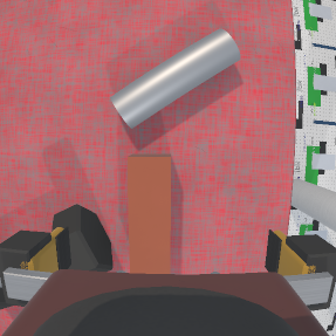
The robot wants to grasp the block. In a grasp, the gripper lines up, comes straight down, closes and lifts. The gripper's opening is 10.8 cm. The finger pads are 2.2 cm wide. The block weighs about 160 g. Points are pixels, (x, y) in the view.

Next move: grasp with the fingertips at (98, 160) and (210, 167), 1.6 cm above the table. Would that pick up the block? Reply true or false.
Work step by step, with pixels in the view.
Way in: clear.
The fingers overlap it by 2.7 cm from their tips.
Width at the pads: 3.8 cm
Once gripped, the pads press on it head-on.
Weight: about 160 g
Center of mass: (150, 213), 5.0 cm horizontally from the middle of where it's gripped
The pads can hold that.
Answer: true
